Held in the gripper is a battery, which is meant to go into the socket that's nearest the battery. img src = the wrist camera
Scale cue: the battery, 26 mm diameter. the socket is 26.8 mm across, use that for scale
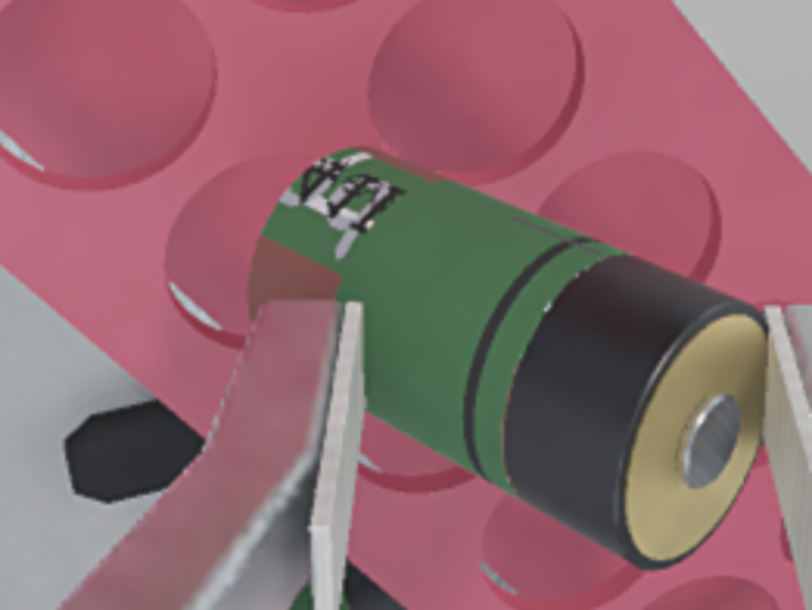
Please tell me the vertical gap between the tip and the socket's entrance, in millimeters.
9.4
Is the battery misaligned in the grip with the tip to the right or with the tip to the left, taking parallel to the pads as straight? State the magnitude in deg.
49° left
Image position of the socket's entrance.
[277, 255]
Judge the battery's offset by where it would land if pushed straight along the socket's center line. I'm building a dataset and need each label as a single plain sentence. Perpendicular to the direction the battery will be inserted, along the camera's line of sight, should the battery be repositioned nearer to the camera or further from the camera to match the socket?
It should be repositioned further from the camera.
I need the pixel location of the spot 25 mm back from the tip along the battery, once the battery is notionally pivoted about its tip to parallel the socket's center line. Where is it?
[379, 384]
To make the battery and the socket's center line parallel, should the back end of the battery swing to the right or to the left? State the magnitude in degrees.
32° left
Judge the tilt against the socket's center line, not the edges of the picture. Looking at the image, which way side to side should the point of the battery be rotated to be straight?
Right
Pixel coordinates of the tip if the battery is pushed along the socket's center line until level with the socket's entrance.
[319, 215]
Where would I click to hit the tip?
[333, 255]
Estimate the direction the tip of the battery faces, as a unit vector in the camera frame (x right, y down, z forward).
[-0.73, -0.20, 0.65]
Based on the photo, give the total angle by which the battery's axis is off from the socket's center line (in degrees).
33
